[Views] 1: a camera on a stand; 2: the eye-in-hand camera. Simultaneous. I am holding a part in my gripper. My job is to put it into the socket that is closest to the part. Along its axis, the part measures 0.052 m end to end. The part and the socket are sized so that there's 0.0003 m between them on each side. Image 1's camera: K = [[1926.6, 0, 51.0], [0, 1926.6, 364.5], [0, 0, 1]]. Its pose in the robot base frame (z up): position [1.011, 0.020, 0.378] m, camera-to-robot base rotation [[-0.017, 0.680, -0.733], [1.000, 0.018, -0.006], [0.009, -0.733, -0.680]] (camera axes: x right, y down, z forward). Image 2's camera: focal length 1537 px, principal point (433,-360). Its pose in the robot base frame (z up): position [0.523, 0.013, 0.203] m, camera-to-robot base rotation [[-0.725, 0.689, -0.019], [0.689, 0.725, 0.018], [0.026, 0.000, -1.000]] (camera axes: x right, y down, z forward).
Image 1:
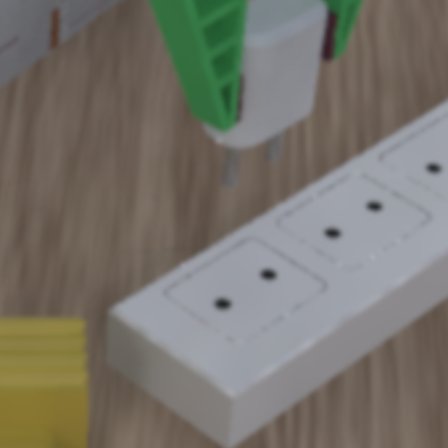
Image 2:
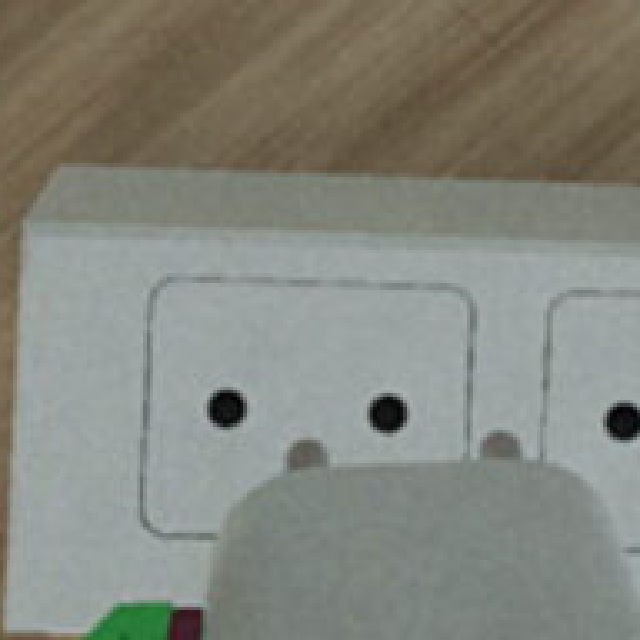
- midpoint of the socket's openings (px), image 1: (245,289)
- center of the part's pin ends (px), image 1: (250,171)
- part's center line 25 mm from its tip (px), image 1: (260,95)
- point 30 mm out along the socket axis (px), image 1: (254,206)
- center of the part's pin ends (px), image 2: (403,453)
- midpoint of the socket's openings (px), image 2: (307,411)
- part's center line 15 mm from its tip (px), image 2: (413,543)
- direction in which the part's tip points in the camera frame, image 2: [-0.08, 0.00, 1.00]
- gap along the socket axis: 30.1 mm
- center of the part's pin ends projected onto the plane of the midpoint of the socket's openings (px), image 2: (401,318)
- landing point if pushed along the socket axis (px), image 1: (242,254)
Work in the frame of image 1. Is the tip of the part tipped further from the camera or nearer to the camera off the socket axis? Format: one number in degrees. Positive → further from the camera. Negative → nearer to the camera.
-2
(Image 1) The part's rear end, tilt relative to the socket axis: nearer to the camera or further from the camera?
further
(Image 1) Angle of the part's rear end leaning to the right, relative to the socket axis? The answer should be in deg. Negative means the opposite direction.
2
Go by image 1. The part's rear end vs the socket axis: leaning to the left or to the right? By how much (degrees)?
2° right
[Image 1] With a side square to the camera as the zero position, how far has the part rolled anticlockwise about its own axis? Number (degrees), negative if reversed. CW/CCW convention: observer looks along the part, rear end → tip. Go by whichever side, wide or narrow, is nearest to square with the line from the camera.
-35
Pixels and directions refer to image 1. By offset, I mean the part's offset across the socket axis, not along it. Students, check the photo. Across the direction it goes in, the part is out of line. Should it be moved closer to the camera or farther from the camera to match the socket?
Closer
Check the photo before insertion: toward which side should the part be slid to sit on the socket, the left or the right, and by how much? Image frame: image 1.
The right, 2.0 mm
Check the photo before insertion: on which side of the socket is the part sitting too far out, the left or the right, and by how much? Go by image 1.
The left, 2.0 mm
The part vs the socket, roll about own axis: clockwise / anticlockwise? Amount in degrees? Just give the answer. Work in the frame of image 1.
3° anticlockwise
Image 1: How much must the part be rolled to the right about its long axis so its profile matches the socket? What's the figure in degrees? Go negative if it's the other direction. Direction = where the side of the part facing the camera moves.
-3
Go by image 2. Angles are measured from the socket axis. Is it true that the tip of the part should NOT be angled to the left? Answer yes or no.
yes
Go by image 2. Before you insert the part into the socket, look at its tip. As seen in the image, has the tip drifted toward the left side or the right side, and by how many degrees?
The left side, 3 degrees
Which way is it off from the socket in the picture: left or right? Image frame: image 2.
Right
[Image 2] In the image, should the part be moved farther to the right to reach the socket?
No
